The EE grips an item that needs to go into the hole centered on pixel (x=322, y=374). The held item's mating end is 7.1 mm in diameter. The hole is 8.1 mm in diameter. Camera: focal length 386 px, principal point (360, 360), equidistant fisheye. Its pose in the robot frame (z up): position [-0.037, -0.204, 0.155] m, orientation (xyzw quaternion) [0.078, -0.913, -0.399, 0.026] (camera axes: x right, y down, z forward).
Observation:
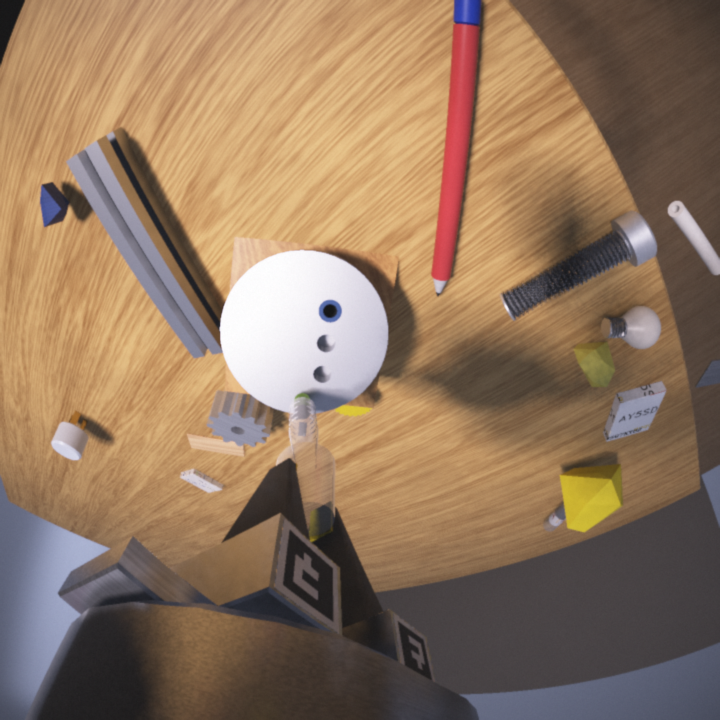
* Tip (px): (302, 399)
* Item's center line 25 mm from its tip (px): (303, 429)
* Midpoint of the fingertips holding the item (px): (304, 489)
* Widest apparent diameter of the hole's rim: 18 px
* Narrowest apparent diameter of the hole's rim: 17 px
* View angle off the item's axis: 28°
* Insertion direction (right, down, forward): [-0.06, -0.31, 0.95]
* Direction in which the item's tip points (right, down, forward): [-0.16, -0.37, 0.92]
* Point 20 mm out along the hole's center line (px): (320, 391)
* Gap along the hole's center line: 1.4 mm
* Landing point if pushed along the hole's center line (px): (302, 398)

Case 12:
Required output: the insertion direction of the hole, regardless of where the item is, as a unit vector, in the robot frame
[0.00, 0.49, -0.87]

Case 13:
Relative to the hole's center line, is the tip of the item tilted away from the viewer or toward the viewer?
Toward

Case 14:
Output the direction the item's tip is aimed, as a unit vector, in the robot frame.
[0.10, 0.44, -0.89]

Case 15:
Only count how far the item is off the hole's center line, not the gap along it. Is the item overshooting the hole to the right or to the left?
left

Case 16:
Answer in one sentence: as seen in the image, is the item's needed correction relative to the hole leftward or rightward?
Its needed correction is rightward.

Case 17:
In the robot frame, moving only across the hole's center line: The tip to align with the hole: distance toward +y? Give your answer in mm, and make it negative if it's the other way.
-11.1

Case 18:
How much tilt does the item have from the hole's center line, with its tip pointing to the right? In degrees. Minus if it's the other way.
-6

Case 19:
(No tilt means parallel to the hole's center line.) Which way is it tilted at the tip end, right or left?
left

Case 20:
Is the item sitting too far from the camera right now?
Yes

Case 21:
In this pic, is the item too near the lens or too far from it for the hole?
Too far
